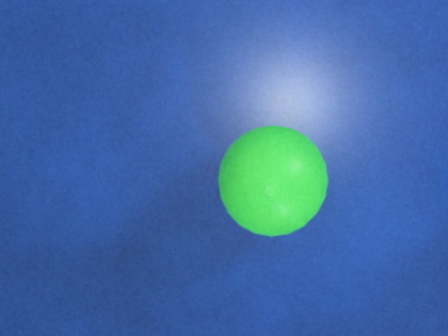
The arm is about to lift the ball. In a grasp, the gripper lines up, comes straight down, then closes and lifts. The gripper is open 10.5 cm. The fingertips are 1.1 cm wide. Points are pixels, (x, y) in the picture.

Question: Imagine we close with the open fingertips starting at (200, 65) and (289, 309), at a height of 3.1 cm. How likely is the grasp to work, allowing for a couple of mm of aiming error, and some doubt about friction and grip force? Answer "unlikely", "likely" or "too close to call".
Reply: too close to call
